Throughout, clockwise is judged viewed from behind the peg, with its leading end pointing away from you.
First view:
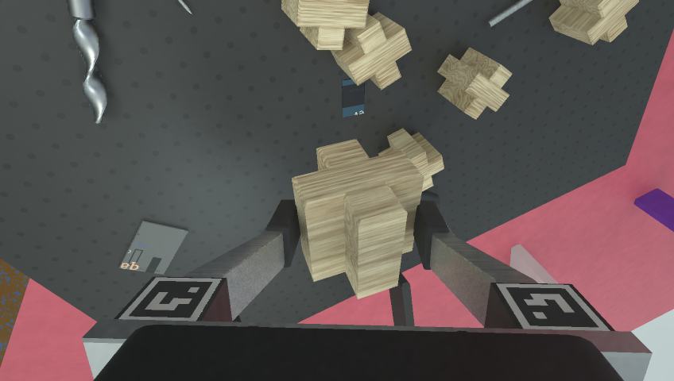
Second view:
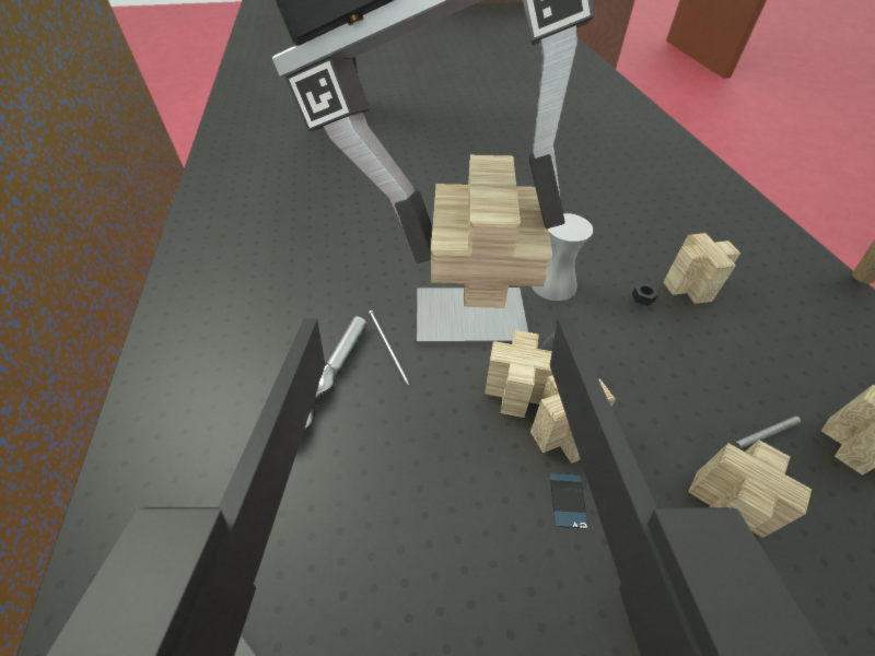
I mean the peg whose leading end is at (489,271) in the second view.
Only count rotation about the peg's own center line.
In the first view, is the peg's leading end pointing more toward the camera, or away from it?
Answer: away
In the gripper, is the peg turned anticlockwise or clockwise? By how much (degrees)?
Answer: 22 degrees anticlockwise
